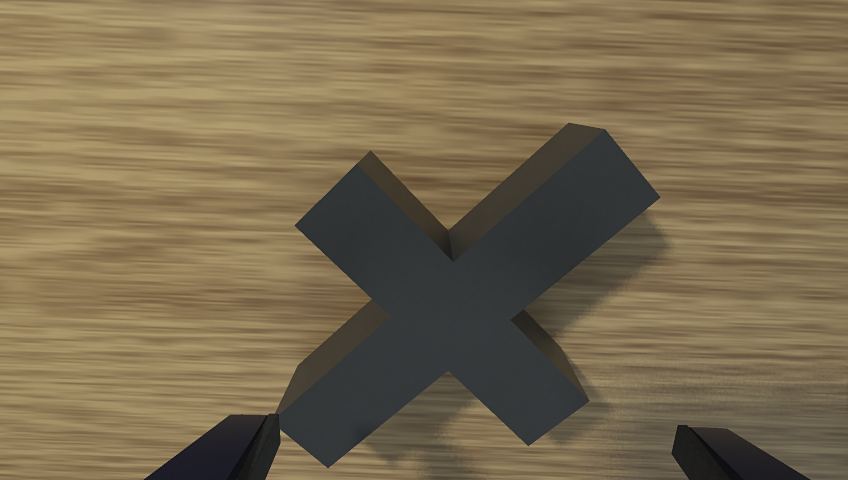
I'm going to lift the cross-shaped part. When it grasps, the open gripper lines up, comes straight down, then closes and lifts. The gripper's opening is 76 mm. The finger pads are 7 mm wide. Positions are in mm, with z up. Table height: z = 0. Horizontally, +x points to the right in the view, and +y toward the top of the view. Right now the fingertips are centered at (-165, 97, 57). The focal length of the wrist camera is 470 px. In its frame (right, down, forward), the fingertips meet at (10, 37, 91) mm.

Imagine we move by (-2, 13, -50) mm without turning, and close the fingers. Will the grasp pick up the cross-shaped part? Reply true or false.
true
